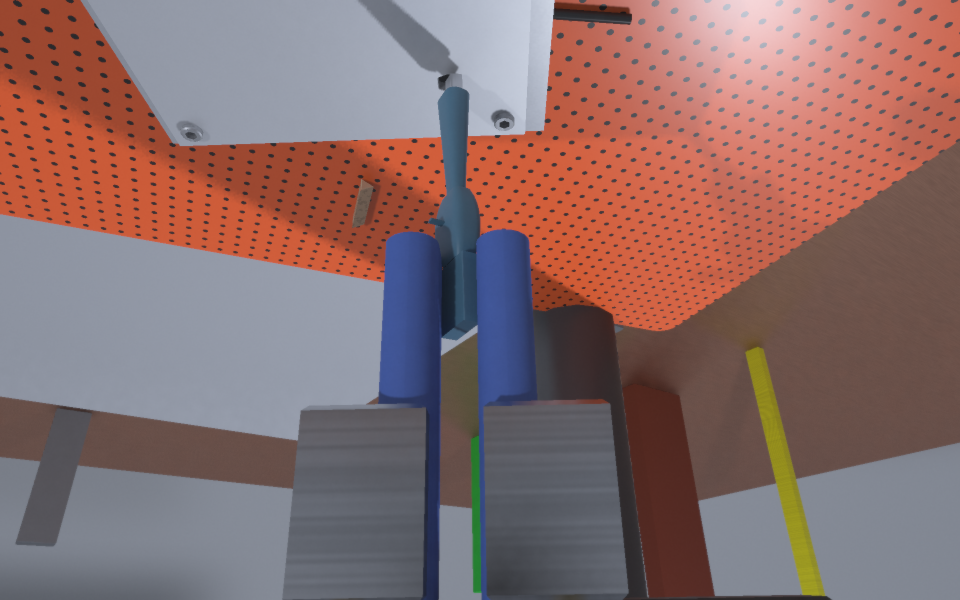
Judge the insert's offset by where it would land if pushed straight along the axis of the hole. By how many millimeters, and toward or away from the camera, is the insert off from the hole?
2.5 mm toward the camera.
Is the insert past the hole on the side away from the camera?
No
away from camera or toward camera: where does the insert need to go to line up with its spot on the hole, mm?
away from camera, 2.5 mm
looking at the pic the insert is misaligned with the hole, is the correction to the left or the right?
to the left
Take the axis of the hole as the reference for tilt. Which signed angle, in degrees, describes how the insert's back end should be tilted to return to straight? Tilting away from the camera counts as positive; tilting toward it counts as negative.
-2.6°
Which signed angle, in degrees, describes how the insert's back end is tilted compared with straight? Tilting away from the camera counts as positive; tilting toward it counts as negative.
+2.6°
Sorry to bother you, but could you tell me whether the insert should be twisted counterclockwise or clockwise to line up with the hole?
Counterclockwise
